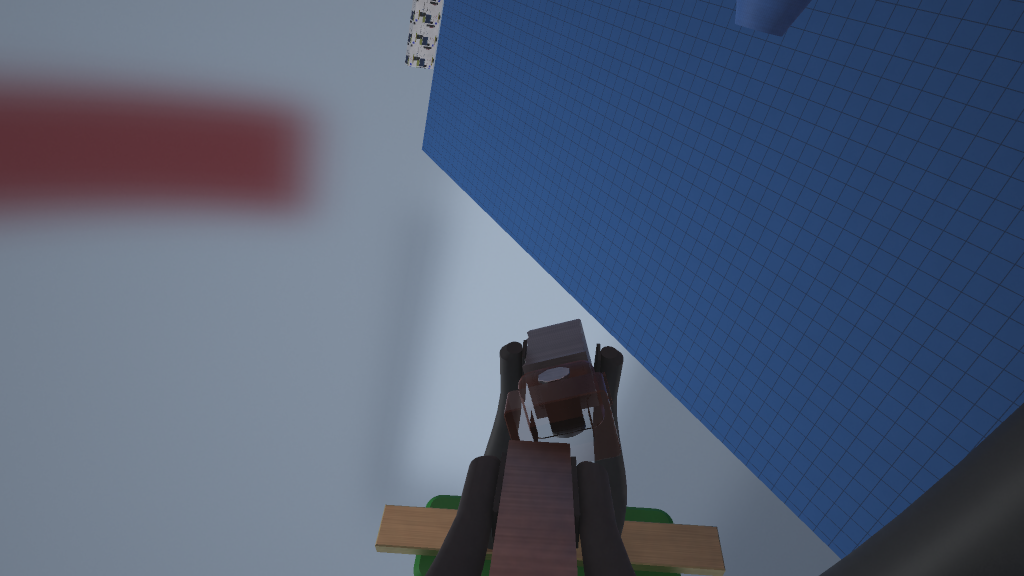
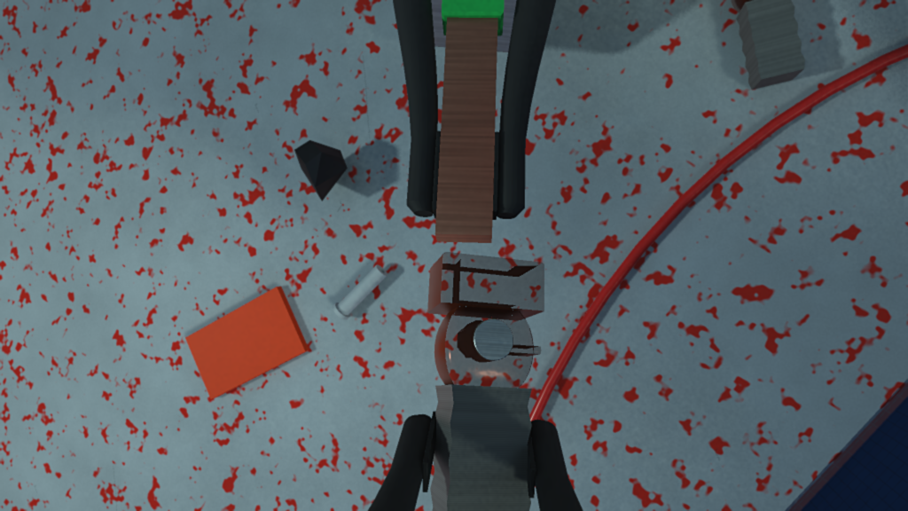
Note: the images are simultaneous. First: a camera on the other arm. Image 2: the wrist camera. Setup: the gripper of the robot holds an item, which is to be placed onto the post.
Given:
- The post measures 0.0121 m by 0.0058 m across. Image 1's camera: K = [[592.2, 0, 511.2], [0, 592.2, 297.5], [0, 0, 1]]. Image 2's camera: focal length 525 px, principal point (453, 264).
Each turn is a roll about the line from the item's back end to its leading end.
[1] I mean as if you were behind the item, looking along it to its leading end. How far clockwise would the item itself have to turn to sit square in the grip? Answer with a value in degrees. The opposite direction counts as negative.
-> -17
